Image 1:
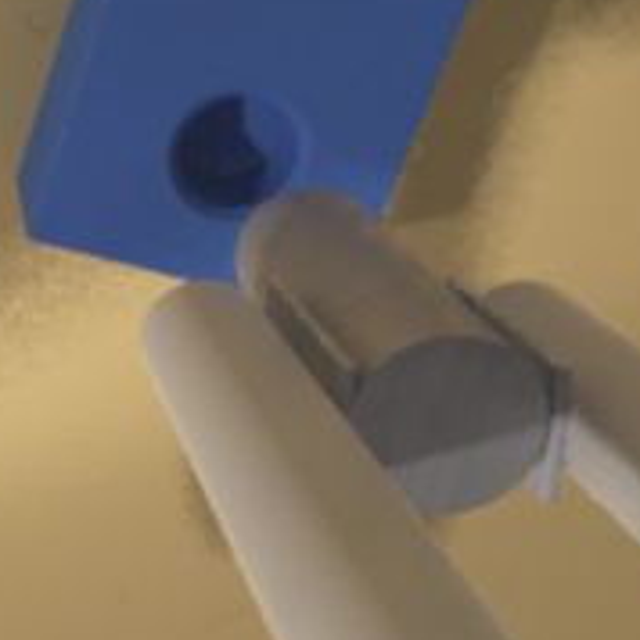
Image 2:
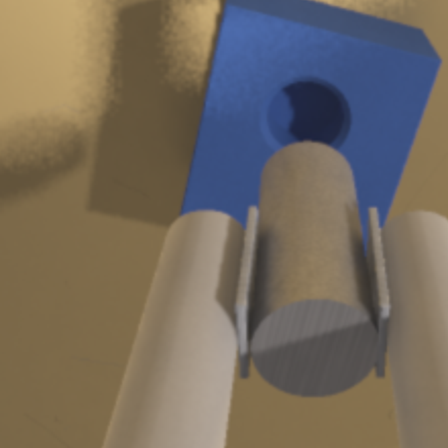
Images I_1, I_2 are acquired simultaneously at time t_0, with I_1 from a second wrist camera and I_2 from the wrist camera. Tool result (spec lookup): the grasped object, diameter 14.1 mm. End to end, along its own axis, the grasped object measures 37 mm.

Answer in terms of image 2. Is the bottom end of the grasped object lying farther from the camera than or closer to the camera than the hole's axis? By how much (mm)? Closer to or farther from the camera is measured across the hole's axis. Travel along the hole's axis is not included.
closer, 0.9 mm
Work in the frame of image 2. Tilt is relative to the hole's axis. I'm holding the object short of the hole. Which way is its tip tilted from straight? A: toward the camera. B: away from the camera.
A
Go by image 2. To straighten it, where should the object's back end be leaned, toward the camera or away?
It should be leaned toward the camera.
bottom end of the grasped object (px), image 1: (307, 255)
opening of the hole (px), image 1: (240, 155)
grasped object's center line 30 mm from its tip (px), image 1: (414, 385)
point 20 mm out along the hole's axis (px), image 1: (282, 216)
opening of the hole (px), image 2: (305, 120)
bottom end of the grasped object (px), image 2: (307, 183)
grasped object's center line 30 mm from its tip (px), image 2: (313, 309)
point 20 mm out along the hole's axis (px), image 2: (308, 165)
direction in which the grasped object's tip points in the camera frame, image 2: [-0.05, -0.49, 0.87]
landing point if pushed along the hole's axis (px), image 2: (303, 116)
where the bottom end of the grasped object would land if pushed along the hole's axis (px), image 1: (243, 162)
